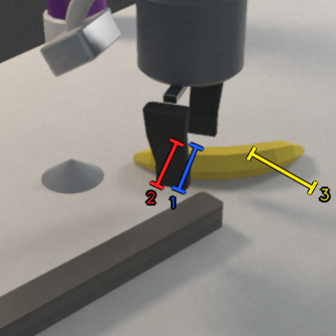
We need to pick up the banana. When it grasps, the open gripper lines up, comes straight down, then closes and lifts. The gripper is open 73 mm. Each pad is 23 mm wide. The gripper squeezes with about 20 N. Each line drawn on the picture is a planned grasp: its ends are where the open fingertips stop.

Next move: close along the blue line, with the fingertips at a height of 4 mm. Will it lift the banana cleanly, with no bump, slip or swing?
Yes.
